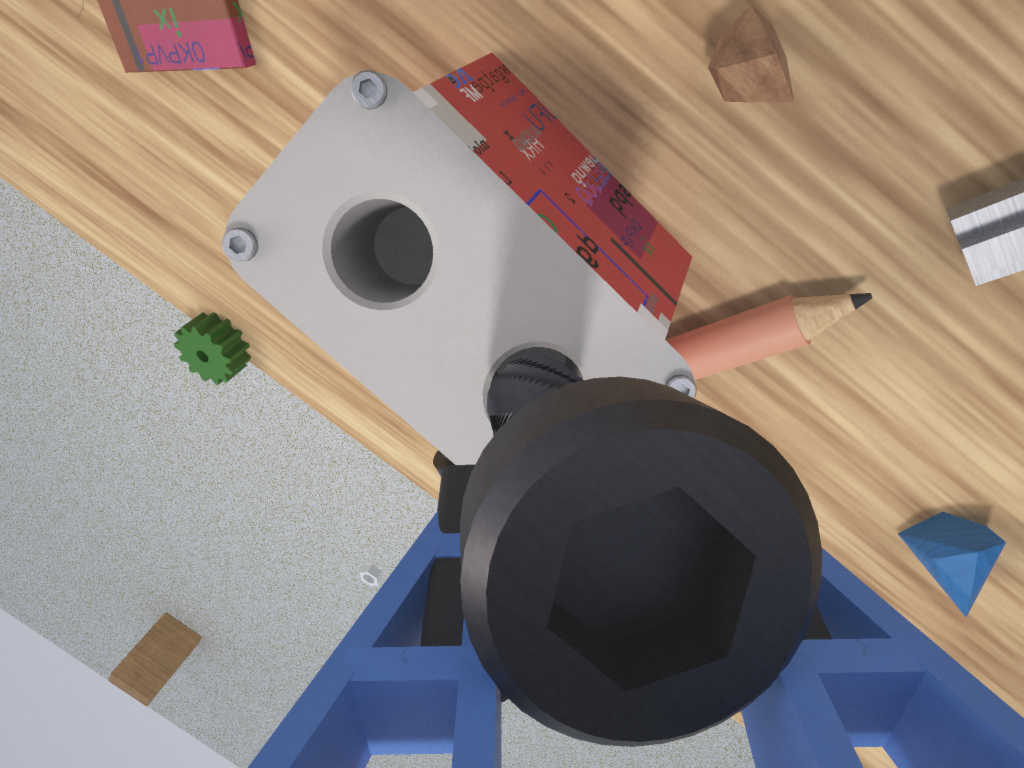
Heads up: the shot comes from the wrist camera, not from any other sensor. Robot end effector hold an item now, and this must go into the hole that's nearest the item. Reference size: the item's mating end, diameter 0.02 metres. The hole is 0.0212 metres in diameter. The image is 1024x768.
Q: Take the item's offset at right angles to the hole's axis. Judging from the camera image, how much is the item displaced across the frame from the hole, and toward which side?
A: 1.2 mm toward the left

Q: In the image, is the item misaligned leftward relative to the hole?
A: Yes

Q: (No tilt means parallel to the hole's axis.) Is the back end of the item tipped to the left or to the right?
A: right

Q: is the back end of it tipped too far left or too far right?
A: right

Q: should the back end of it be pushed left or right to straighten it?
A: left

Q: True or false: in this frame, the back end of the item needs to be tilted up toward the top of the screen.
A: False

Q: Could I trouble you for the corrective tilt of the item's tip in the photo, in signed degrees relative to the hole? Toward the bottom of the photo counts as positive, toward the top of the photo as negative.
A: -4°
